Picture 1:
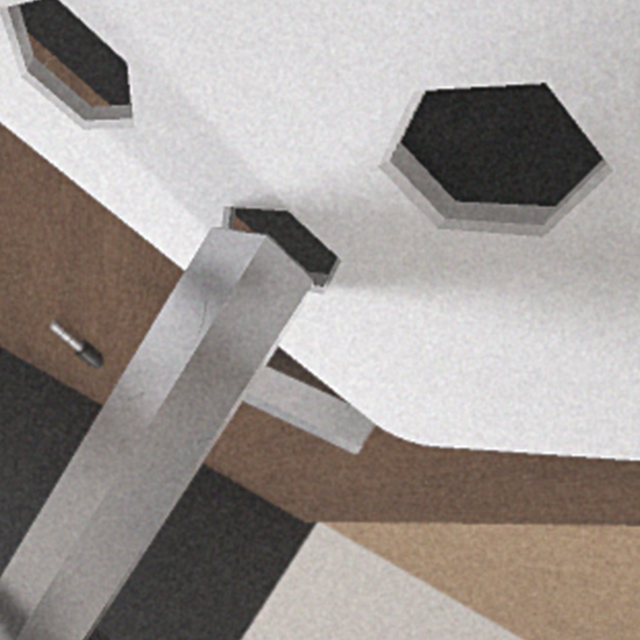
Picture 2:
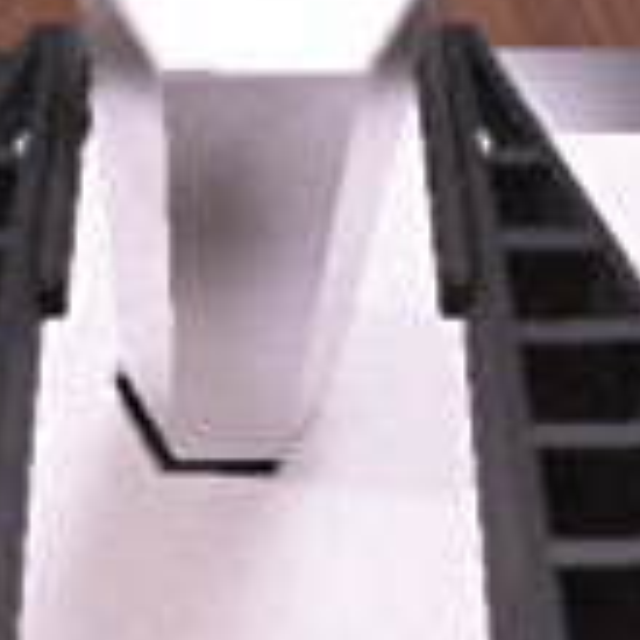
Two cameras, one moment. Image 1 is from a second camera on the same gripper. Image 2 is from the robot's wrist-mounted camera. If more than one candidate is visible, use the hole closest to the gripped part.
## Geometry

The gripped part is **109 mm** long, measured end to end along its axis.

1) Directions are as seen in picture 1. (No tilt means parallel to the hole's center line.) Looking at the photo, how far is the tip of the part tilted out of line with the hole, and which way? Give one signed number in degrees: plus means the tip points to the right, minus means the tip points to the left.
2°

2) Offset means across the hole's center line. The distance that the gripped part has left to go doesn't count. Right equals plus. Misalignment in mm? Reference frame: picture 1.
-1 mm

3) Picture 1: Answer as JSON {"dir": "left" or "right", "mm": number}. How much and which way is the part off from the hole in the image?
{"dir": "left", "mm": 1}
